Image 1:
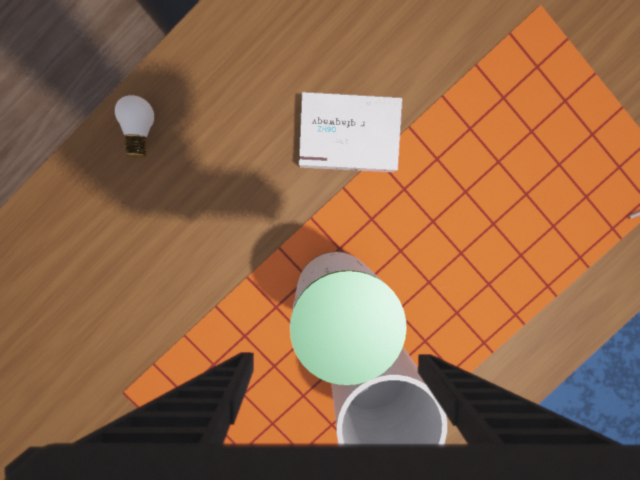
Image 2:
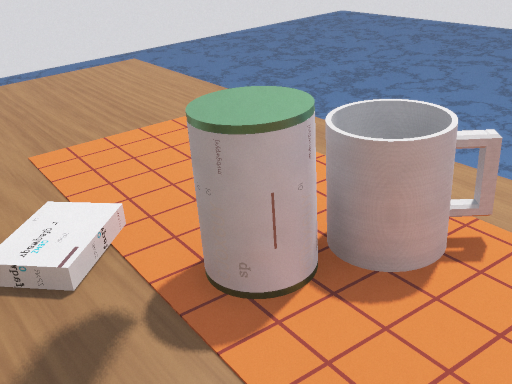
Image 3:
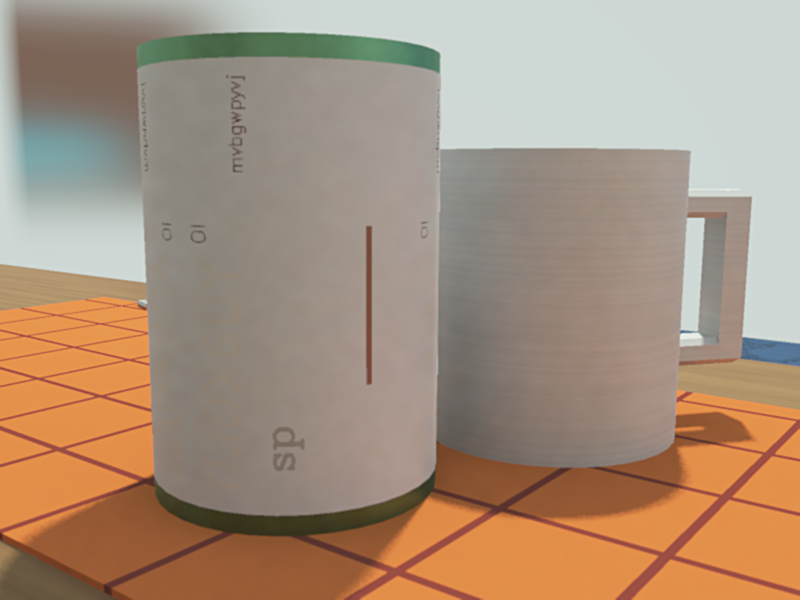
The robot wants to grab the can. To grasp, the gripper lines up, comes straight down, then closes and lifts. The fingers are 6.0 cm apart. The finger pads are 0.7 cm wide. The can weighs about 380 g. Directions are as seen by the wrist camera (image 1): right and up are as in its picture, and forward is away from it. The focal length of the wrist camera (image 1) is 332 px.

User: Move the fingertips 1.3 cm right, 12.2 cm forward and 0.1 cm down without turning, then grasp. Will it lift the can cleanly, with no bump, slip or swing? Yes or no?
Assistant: No
